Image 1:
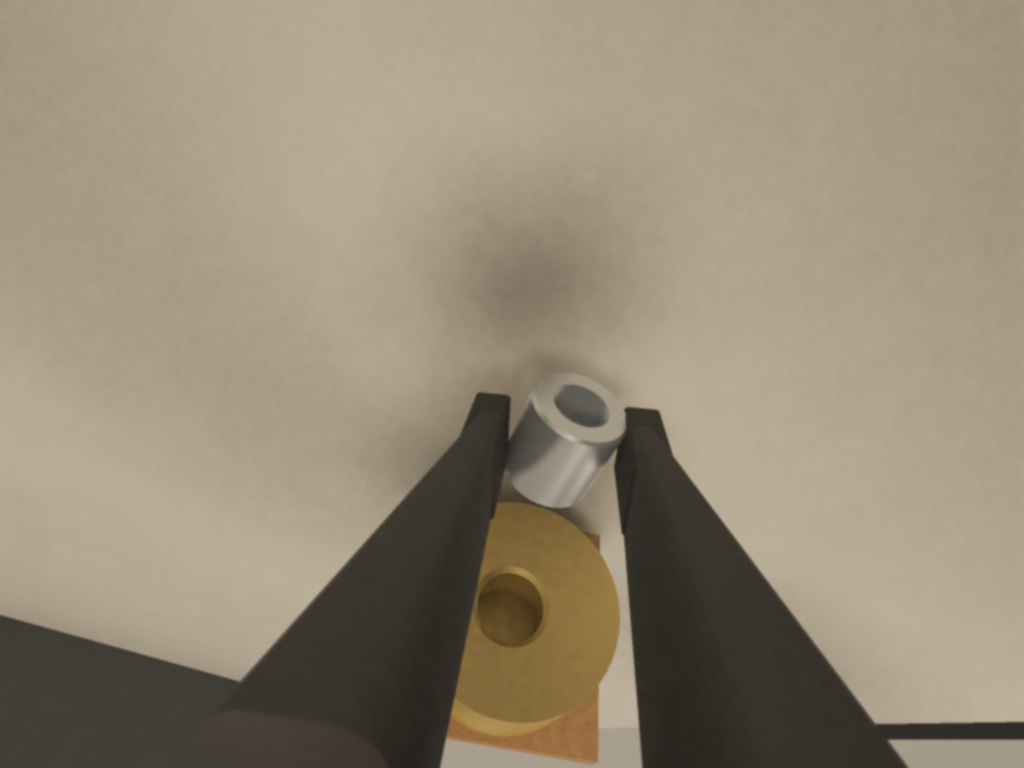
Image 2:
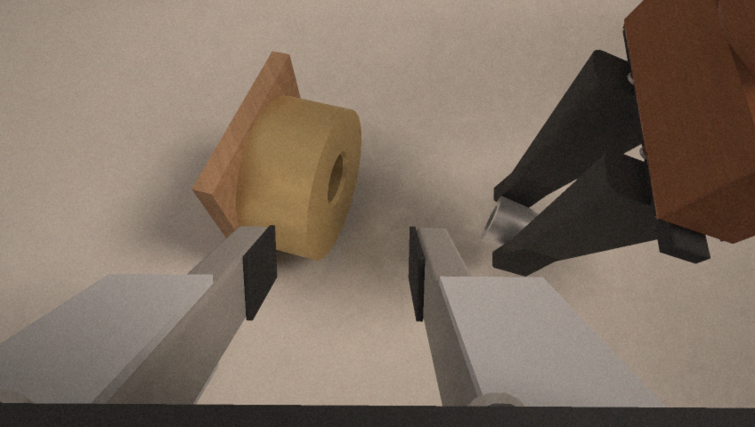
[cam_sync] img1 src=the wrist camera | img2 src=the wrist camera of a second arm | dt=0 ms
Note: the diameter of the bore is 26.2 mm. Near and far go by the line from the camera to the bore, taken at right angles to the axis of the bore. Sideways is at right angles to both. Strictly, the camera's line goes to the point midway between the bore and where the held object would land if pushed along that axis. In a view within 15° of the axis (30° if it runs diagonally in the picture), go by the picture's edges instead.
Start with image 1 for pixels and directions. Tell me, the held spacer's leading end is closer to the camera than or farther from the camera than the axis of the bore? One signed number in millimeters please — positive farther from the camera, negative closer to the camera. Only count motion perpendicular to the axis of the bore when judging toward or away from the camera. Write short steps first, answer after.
Image 1: leading end at (546, 468), bore at (511, 604)
Image 2: leading end at (491, 218), bore at (338, 179)
Let g be the gap along the axis, d the offset away from image 1's camera, and s the offset to the right in image 1
s ≈ -8.2 mm
In image 1 it looks 35.1 mm out along the axis: 0.34 g + 0.94 d + 0.05 s = 35.1
In image 2 it looks 82.4 mm out along the axis: 0.96 g + 0.18 d - 0.2 s = 82.4
Solving: g = 82.6 mm, d = 7.9 mm
Answer: 7.9
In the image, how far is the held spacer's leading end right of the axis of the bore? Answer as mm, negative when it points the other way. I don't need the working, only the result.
-8.2
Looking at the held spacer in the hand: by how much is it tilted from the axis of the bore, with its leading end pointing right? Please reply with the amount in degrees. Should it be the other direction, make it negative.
-4
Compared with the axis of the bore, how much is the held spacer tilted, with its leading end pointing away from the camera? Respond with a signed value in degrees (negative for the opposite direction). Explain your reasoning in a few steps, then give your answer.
Leading end at (546, 468)
20 mm back along its center line: (573, 419)
If it were straight, that would be at (564, 426)
The difference has a component of 10.9 px farther from the camera
At about 3.05 px/mm, that's 10.9 / 3.05 = 3.6 mm
Its back end leans asin(3.6 / 20) = 10° that way, so its leading end points closer to the camera
Answer: -10
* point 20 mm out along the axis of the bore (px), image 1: (520, 587)
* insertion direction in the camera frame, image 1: [-0.17, 0.65, 0.74]
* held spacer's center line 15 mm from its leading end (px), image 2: (517, 229)
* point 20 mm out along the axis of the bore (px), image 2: (373, 188)
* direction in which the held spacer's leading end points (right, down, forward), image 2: [-0.91, -0.41, 0.09]
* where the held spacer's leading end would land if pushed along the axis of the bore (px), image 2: (343, 181)
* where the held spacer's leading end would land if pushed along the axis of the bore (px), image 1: (501, 575)
